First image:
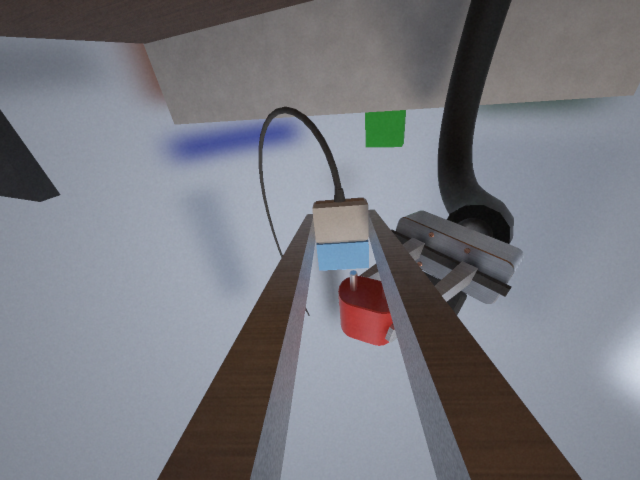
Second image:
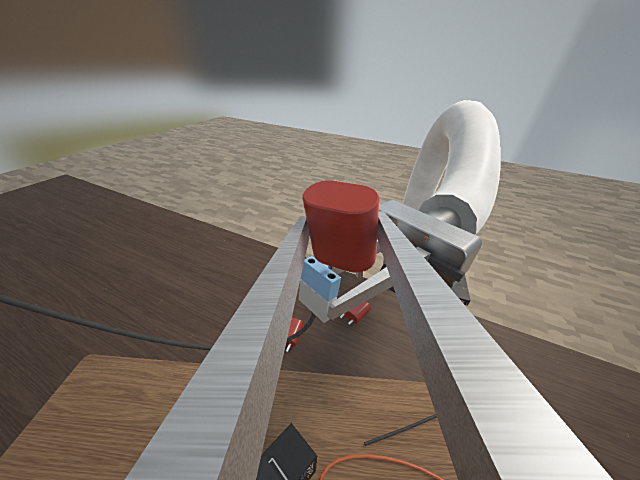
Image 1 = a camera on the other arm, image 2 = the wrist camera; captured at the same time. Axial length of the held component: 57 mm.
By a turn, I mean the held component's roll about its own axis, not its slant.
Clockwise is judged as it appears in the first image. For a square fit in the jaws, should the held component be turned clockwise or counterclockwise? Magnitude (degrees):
clockwise, 25°

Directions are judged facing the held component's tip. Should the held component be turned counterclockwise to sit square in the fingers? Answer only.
no

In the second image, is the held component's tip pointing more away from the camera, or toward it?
away

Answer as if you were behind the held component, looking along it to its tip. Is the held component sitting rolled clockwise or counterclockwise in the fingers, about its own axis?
clockwise

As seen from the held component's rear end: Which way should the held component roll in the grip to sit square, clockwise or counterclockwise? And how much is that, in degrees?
counterclockwise, 25°
